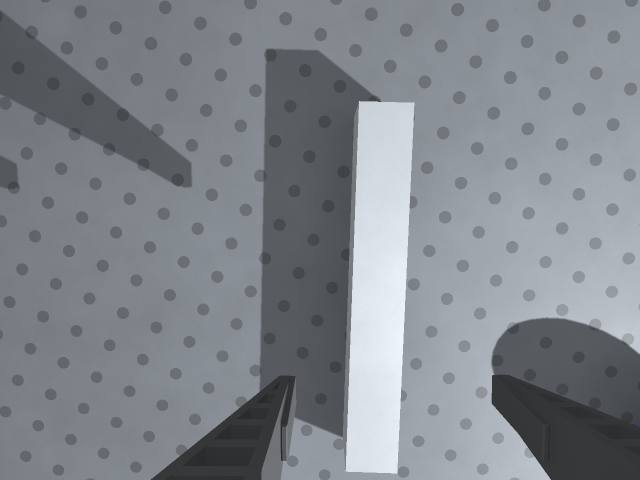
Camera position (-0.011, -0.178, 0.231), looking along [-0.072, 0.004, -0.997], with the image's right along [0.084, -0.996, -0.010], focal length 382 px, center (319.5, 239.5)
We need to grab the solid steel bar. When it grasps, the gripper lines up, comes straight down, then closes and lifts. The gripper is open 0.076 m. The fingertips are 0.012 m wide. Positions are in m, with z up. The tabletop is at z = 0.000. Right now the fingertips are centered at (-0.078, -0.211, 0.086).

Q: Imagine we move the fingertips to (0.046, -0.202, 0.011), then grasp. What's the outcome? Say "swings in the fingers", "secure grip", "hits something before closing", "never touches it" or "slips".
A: swings in the fingers
